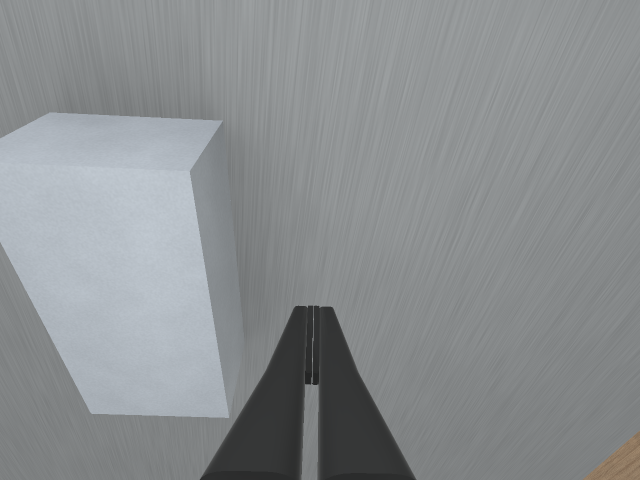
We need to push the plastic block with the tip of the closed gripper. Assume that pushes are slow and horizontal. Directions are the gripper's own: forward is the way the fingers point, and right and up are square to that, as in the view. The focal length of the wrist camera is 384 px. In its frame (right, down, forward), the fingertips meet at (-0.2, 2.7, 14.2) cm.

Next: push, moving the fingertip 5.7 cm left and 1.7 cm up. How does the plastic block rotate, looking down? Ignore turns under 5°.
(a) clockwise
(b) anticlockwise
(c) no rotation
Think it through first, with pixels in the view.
The push goes from (313, 311) to (149, 272).
In the view, it goes mostly left.
The center of mass is at (149, 282). Projected to the push's height, it's at (145, 291).
The push's line passes above the center of mass.
Pushing left, above the center of mass, turns it counterclockwise.
Answer: b

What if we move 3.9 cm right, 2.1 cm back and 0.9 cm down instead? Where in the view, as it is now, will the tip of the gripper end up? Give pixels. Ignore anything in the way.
(427, 376)

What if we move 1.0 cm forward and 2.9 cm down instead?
(312, 342)

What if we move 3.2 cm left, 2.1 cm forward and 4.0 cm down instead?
(246, 337)
